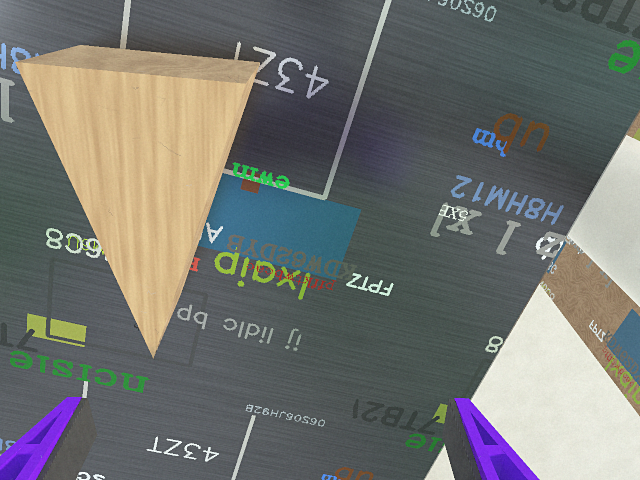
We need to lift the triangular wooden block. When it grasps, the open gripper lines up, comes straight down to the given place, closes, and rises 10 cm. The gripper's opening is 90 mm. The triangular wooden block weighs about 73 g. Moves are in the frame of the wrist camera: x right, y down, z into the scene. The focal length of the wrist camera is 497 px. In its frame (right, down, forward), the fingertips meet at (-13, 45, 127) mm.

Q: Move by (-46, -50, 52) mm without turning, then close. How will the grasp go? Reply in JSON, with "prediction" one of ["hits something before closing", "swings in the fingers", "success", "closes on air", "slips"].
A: {"prediction": "success"}
